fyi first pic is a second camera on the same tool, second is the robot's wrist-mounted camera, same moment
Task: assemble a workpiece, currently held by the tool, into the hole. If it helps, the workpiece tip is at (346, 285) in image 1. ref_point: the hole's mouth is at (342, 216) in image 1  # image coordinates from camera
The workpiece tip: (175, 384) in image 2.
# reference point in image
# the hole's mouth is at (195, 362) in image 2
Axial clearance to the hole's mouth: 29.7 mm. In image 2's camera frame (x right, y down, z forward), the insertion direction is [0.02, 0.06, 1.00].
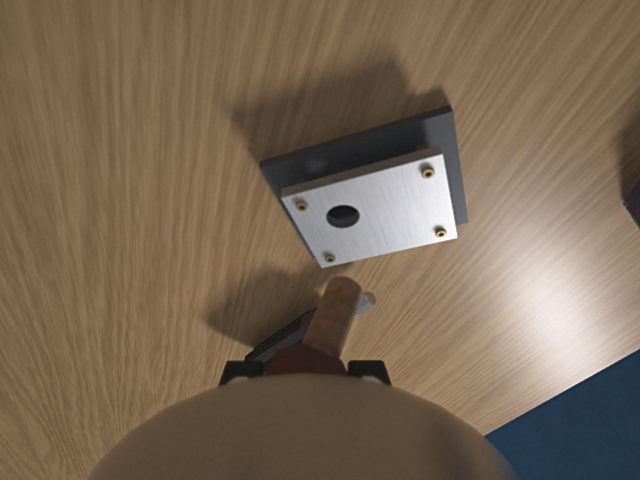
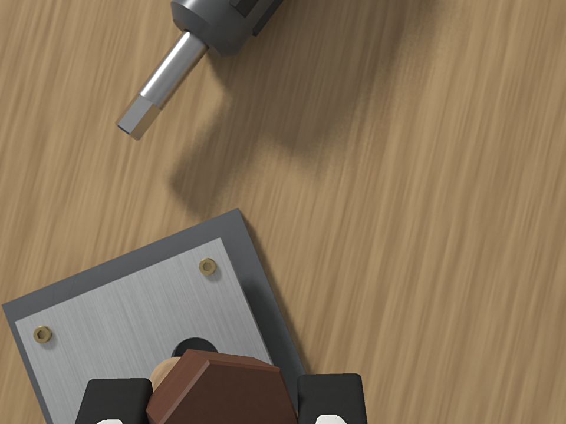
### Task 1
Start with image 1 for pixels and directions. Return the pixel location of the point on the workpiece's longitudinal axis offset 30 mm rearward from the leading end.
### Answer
(313, 369)
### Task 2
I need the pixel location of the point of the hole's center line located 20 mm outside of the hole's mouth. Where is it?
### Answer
(345, 260)
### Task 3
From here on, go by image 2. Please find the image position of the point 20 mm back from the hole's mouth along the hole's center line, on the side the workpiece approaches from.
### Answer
(182, 376)
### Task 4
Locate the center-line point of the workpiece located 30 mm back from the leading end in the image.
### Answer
(212, 414)
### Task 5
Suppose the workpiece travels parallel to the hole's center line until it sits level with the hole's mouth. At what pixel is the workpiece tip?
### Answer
(195, 362)
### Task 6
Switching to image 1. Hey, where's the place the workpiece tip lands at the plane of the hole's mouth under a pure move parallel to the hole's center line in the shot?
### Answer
(342, 216)
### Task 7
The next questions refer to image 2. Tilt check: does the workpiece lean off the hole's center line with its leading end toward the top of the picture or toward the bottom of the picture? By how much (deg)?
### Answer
Down, 0.5°
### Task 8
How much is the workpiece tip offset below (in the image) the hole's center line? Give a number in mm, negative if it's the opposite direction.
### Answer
0
